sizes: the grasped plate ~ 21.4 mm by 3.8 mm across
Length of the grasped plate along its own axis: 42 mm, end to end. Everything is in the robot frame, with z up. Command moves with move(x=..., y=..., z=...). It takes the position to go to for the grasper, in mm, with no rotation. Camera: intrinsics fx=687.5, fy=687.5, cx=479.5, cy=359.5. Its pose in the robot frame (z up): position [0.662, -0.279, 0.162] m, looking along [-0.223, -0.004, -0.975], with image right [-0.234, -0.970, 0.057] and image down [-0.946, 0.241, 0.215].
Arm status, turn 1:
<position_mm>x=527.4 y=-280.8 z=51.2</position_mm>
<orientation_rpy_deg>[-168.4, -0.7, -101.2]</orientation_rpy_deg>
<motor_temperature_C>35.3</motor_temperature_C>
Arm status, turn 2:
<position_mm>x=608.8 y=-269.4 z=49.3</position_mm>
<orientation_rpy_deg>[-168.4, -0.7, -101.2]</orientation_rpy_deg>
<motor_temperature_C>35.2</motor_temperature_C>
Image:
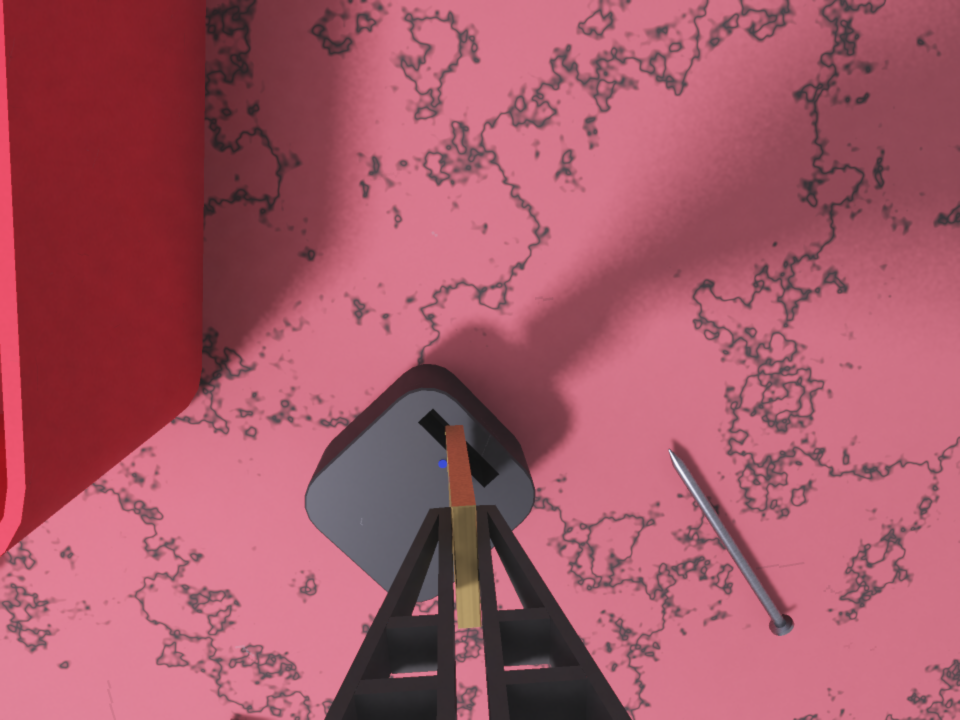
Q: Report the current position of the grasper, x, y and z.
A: x=608.8 y=-269.4 z=49.3
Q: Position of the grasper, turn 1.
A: x=527.4 y=-280.8 z=51.2
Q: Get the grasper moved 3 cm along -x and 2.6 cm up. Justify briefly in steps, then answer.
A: Now at x=608.8 y=-269.4 z=49.3
Move by x=-30.0 y=0.0 z=26.0
x: 608.8 - 30.0 = 578.8
y: -269.4 + 0.0 = -269.4
z: 49.3 + 26.0 = 75.3
So: move(x=578.8, y=-269.4, z=75.3)
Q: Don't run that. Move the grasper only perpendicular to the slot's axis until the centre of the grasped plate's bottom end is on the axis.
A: move(x=610.3, y=-270.6, z=49.3)
